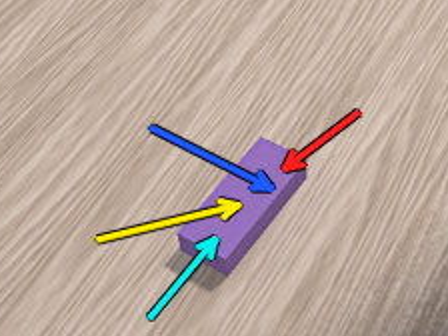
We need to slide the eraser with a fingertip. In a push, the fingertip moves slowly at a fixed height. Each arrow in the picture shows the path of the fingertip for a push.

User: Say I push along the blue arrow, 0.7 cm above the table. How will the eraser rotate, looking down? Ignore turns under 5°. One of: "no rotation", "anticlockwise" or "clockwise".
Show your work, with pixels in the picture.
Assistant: The push goes from (152, 128) to (270, 187).
In the picture, it goes mostly right.
The center of mass is at (244, 203).
The push's line passes above the center of mass.
Pushing right, above the center of mass, turns it clockwise.
Answer: clockwise
